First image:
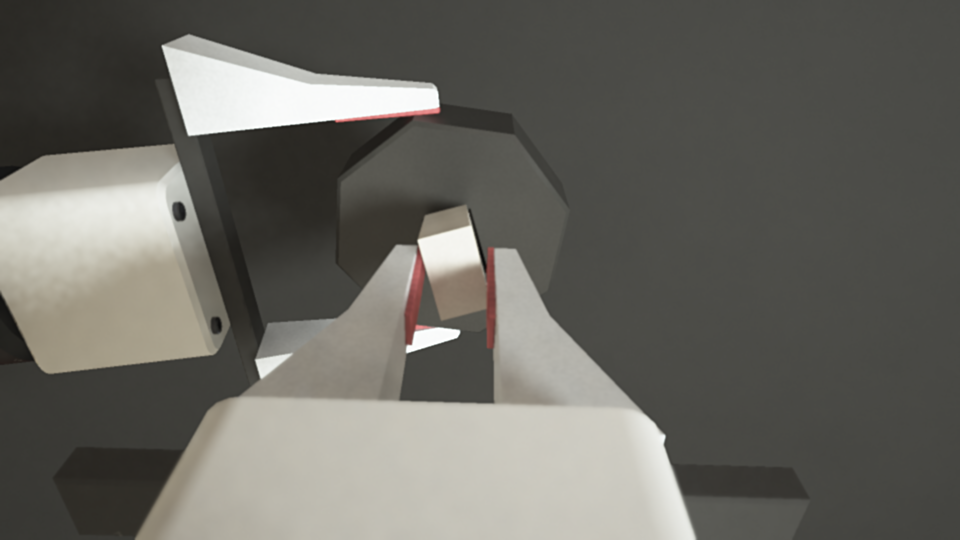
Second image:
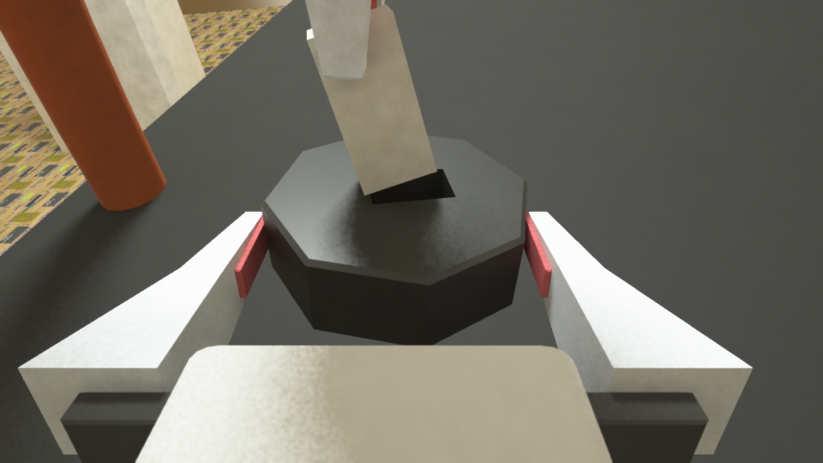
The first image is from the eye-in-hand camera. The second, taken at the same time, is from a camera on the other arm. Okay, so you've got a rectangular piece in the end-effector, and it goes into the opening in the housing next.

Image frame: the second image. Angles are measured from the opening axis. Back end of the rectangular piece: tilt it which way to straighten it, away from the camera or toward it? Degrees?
Toward the camera, 4°

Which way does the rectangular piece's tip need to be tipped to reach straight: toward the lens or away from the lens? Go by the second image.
Away from the lens, by 4°.

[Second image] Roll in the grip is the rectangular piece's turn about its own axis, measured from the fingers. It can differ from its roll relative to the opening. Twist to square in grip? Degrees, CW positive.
+16°

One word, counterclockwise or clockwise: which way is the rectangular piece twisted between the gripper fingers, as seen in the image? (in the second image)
counterclockwise

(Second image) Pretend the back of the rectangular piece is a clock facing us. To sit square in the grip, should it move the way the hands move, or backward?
It should move the way the hands move, 16°.

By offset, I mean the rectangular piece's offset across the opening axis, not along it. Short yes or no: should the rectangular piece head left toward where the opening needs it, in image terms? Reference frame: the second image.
No

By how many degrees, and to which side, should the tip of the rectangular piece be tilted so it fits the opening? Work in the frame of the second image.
17° to the left

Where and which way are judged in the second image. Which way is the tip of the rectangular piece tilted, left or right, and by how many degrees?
Right, 17 degrees

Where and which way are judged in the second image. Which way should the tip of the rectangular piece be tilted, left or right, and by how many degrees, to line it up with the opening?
Left, 17 degrees
